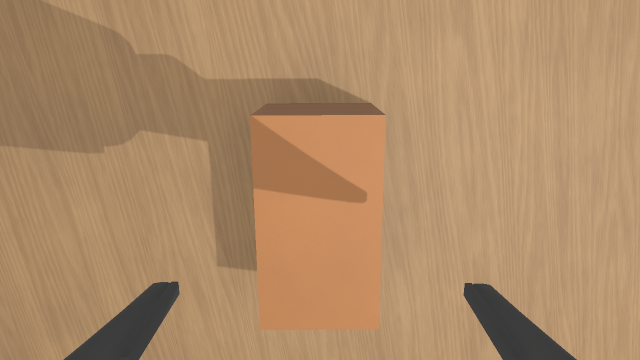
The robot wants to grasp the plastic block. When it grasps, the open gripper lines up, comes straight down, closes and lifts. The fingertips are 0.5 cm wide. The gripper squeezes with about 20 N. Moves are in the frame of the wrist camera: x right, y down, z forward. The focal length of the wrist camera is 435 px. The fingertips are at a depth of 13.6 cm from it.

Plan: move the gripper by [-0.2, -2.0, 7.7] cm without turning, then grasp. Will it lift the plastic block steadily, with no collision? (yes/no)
yes

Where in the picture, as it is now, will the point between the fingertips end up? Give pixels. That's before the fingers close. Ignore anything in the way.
[317, 207]

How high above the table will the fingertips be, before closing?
4.2 cm
